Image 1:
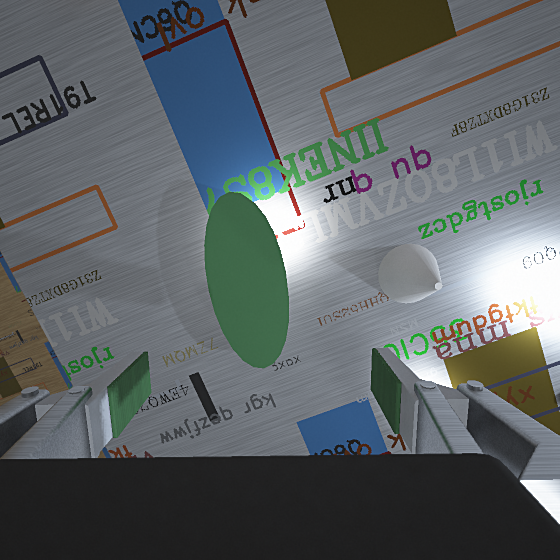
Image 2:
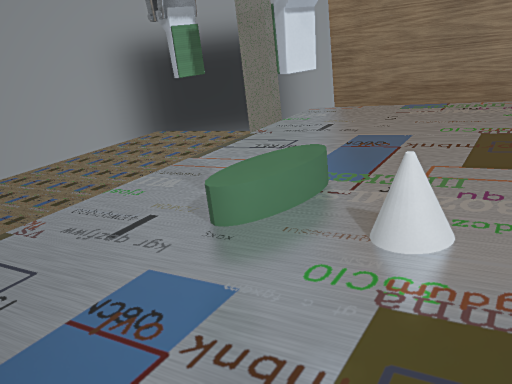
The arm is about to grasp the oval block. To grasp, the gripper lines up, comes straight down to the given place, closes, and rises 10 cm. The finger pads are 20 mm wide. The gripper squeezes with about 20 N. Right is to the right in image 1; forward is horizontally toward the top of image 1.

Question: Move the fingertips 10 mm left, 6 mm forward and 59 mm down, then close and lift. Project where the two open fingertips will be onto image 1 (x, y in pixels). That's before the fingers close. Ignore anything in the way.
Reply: (170, 320) and (330, 317)

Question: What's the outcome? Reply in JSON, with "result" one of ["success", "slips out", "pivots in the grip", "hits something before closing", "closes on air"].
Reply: {"result": "closes on air"}

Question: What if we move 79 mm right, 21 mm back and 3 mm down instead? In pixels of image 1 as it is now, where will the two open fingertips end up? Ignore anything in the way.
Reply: (325, 412) and (537, 409)

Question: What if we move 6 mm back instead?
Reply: (150, 385) and (370, 382)

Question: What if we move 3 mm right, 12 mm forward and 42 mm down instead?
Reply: (183, 318) and (357, 315)

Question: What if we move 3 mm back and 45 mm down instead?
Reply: (180, 342) and (350, 339)

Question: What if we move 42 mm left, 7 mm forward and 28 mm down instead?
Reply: (89, 336) and (276, 333)

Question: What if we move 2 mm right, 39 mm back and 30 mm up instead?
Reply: (131, 506) and (393, 503)

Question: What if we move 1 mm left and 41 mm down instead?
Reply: (175, 339) and (348, 337)

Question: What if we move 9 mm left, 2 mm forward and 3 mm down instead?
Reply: (131, 364) and (348, 361)
